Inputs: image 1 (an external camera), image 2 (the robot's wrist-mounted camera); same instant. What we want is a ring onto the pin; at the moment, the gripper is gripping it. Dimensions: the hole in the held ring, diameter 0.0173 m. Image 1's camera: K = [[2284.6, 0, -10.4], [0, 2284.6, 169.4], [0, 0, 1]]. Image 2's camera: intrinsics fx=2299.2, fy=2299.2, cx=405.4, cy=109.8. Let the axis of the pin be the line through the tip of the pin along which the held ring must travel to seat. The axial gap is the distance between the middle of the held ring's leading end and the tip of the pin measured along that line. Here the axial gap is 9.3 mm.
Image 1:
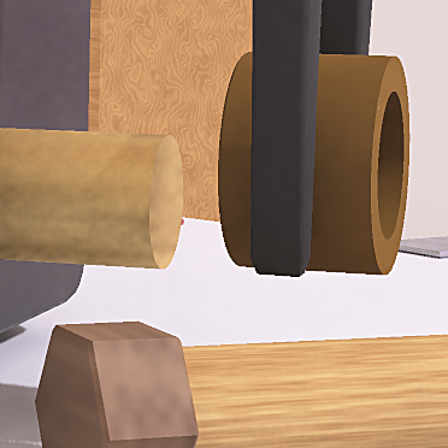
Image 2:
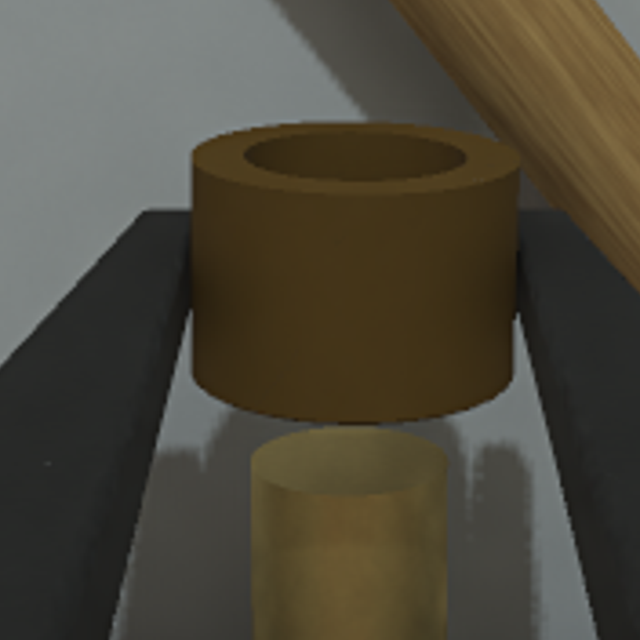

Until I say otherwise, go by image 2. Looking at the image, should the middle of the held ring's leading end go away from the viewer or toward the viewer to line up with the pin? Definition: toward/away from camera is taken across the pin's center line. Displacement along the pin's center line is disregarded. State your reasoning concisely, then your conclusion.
Image 2: leading end at [352, 372], pin at [349, 460]
Image 1: leading end at [243, 159], pin at [166, 202]
Let g be the gap along the axis, d the offset away from image 2's camera, and s the offset to the right in image 2
s ≈ 0.2 mm
In image 2 it looks 6.8 mm out along the axis: 0.94 g + 0.35 d = 6.8
In image 1 it looks -5.5 mm across the axis (down is positive): 0.99 d + 0.12 s = -5.5
Solving: g = 9.3 mm, d = -5.6 mm
Final answer: Away

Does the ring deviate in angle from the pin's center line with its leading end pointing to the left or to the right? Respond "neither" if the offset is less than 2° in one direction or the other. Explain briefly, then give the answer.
Leading end at [352, 372]
10 mm back along its center line: [354, 248]
If it were straight, that would be at [352, 248]
The difference has a component of 1.8 px to the right
At about 12.87 px/mm, that's 1.8 / 12.87 = 0.1 mm
Its rear end leans asin(0.1 / 10) = 1° that way, so its leading end points to the left
Final answer: neither

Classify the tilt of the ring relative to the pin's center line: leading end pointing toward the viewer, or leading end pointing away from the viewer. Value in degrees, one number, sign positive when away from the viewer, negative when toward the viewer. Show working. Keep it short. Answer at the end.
Leading end at [352, 372]
10 mm back along its center line: [354, 248]
If it were straight, that would be at [352, 248]
The difference has a component of 0.1 px toward the viewer
At about 3.34 px/mm, that's 0.1 / 3.34 = 0.0 mm
Its rear end leans asin(0.0 / 10) = 0° that way
Final answer: 0

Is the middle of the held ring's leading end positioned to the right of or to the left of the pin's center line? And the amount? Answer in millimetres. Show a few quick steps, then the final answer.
Leading end at [352, 372], pin at [349, 460]
Gap along the axis ≈ 9.3 mm
Pushed straight on, it lands at [352, 484]
Its miss has a component of 3.1 px to the right
Scale that way ≈ 12.41 px/mm
Offset = 3.1 / 12.41 = 0.2 mm
Final answer: 0.2 mm right

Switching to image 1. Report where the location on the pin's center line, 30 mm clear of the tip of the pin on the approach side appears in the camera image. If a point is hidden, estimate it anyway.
[418, 214]

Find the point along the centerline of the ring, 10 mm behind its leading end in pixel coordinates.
[327, 162]

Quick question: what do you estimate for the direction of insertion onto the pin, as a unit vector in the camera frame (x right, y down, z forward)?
[-0.95, -0.04, 0.32]

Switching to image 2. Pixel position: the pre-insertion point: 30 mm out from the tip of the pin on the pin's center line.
[349, 100]

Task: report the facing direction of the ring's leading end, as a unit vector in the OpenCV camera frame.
[-0.02, 0.98, 0.20]

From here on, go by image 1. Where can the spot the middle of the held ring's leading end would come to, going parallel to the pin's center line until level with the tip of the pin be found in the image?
[167, 155]
